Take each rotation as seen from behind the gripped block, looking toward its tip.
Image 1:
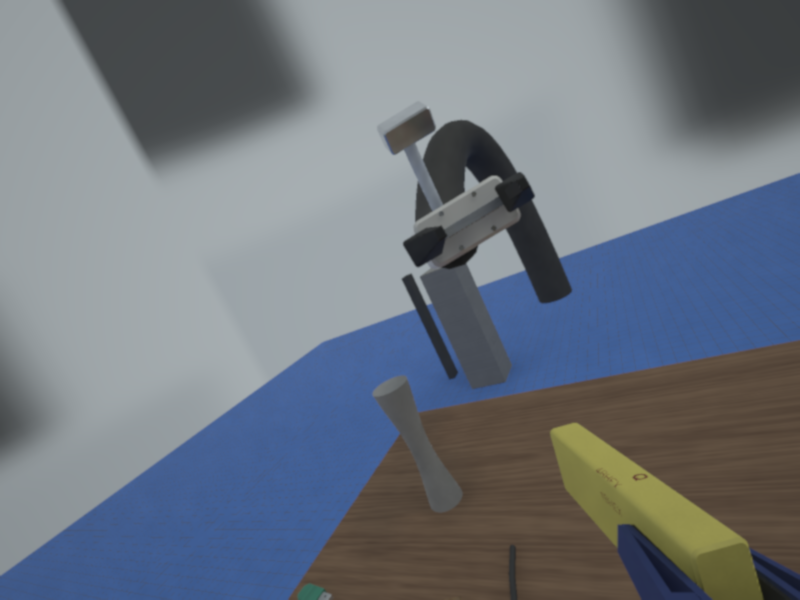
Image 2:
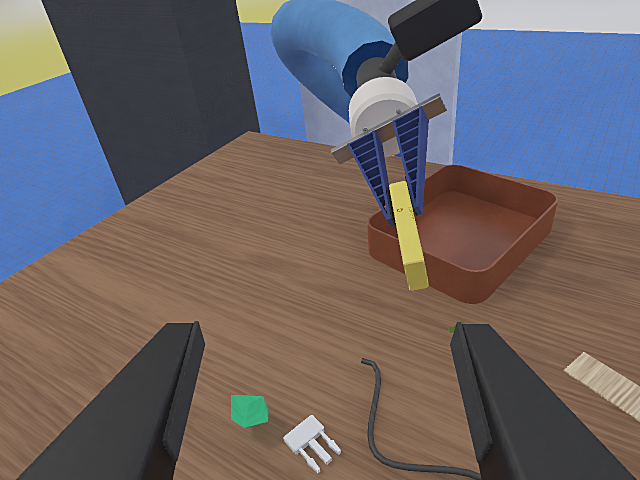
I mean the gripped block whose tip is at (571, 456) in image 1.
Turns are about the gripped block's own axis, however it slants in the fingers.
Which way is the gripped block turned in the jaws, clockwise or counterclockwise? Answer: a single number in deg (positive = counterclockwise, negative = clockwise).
+16

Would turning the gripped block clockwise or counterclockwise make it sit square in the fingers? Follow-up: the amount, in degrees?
clockwise, 16 deg

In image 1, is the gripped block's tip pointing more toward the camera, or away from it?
away

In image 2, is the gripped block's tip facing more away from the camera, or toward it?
toward
